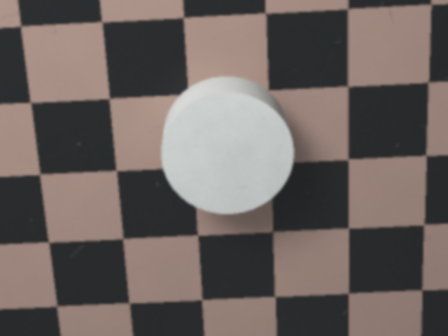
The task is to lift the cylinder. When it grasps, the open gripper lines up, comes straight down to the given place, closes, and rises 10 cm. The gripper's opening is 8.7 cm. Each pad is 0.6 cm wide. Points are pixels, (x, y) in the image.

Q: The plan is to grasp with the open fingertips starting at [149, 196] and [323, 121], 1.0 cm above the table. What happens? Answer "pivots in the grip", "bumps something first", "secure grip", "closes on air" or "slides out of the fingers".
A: secure grip
